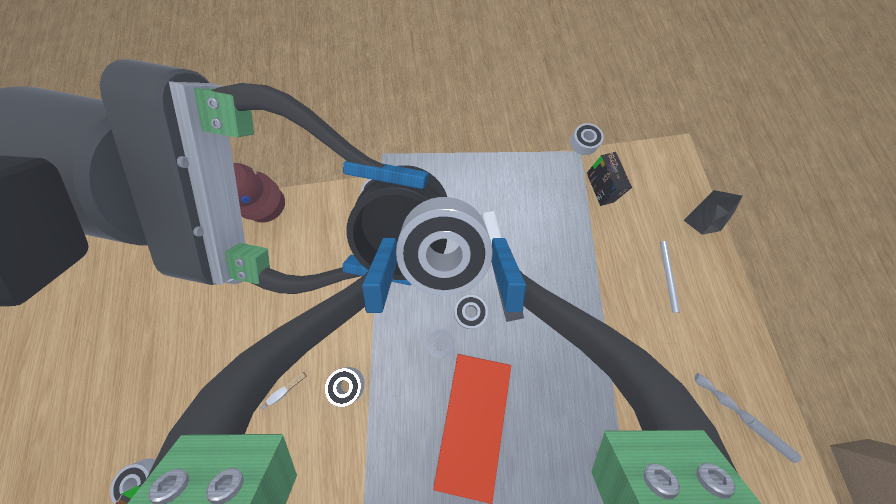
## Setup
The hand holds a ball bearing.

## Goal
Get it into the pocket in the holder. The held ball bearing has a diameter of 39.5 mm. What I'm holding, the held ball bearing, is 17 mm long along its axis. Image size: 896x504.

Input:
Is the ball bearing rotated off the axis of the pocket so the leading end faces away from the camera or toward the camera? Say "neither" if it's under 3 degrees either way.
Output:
neither

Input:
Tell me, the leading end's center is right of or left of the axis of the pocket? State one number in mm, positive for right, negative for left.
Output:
21.4

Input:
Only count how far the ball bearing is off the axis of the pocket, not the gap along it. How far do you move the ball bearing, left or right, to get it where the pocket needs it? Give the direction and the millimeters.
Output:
21.4 mm left

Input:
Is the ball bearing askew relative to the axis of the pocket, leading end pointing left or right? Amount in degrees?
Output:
0 degrees

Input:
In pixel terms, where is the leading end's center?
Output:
(444, 239)

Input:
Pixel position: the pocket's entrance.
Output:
(397, 237)

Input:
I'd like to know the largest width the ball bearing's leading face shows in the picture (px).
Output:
86 px

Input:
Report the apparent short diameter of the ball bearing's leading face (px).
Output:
79 px

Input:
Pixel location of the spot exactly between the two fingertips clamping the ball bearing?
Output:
(444, 249)

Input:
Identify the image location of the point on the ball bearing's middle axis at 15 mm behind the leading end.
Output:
(444, 253)

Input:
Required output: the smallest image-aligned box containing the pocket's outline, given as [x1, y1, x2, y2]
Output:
[353, 194, 440, 275]

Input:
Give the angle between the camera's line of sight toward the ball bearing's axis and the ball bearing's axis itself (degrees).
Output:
23 degrees

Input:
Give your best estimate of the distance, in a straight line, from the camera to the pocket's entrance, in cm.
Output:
14.8 cm

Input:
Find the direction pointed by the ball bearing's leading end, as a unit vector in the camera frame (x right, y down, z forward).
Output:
[-0.01, -0.43, 0.90]

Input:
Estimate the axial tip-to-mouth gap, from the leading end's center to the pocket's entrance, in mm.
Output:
2.0 mm

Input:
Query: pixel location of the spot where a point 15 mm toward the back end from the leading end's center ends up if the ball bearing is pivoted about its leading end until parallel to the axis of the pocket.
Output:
(444, 253)

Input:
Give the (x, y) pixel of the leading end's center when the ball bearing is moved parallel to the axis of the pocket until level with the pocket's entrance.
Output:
(444, 237)
